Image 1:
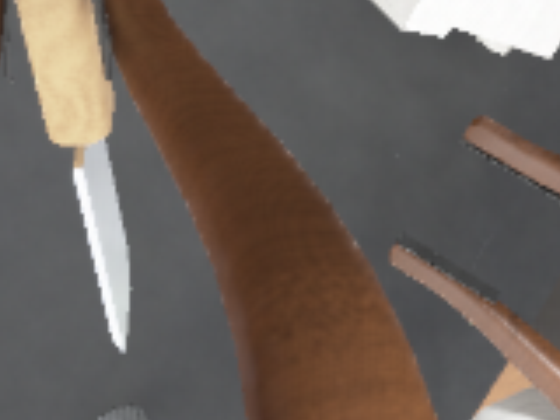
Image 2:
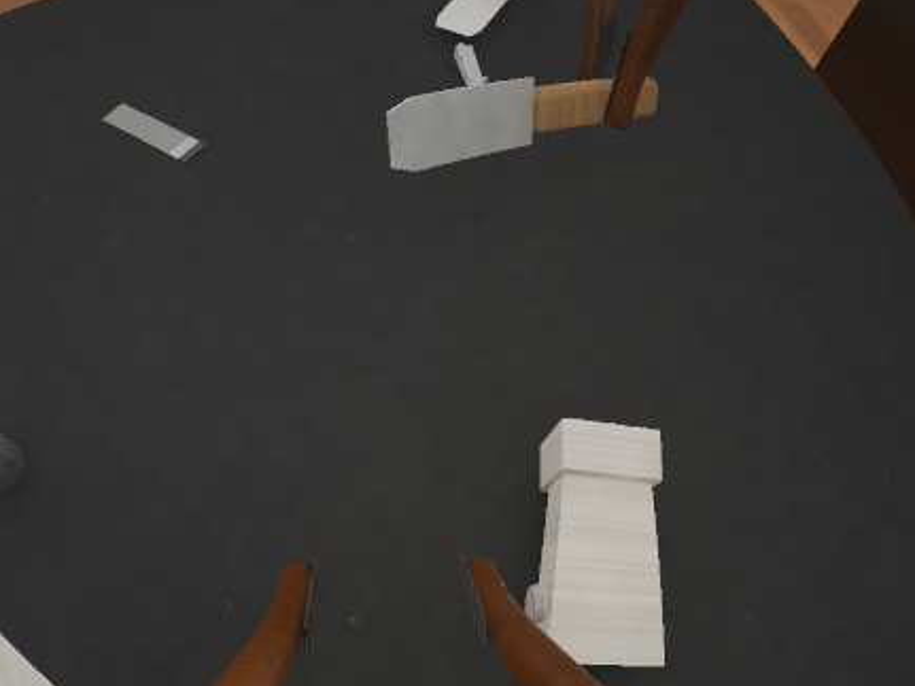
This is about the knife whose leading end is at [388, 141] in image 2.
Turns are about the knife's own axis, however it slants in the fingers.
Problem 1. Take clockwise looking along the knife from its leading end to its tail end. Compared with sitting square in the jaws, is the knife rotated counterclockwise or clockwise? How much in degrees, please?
counterclockwise, 9°
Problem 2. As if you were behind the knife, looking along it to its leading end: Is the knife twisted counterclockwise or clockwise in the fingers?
clockwise
